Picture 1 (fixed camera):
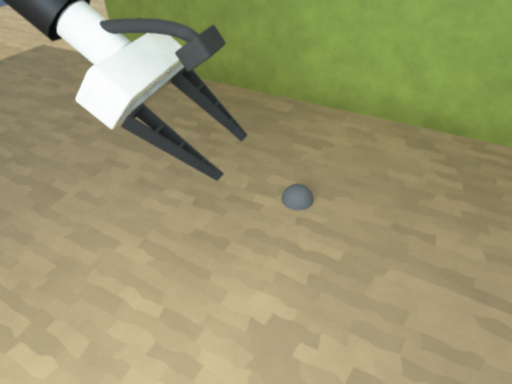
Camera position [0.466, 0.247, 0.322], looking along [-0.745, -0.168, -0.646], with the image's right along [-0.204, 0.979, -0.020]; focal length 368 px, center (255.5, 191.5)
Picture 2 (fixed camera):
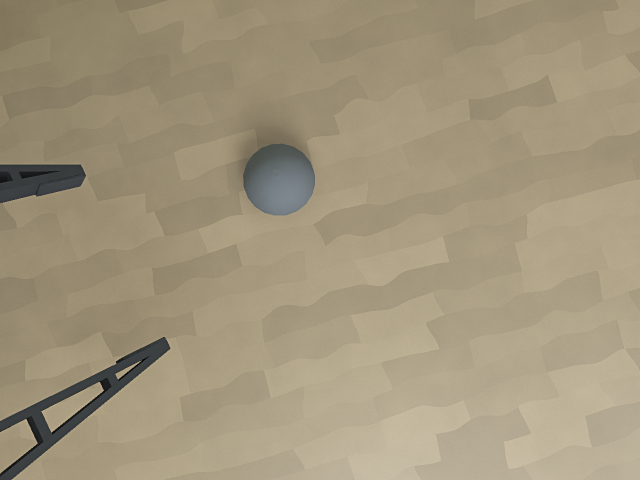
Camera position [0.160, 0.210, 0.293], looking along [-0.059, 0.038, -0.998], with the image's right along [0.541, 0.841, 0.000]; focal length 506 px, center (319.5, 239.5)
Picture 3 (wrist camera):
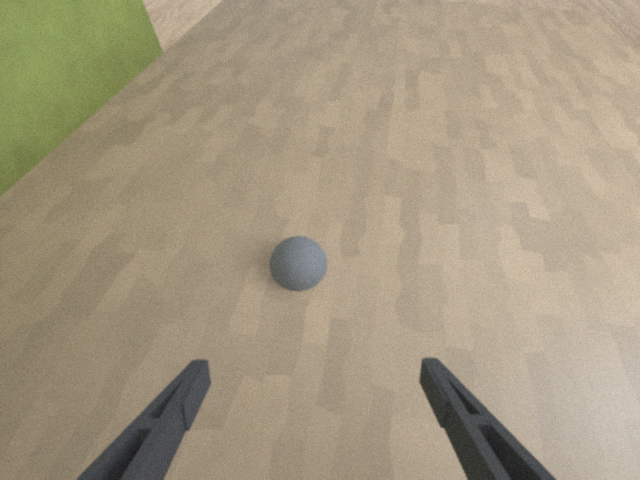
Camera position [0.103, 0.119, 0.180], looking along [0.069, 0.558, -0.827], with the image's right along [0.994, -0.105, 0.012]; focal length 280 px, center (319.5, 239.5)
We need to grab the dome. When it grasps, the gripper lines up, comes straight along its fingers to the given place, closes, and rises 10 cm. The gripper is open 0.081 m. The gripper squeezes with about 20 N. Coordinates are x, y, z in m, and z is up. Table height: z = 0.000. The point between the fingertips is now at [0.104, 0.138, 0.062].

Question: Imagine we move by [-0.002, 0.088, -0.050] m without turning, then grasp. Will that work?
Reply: Yes.

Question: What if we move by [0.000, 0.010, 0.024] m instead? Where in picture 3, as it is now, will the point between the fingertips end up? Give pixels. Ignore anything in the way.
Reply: [312, 326]

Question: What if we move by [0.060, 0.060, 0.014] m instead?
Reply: [429, 216]

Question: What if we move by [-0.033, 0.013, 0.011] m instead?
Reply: [224, 337]

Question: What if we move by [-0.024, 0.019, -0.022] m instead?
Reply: [262, 342]
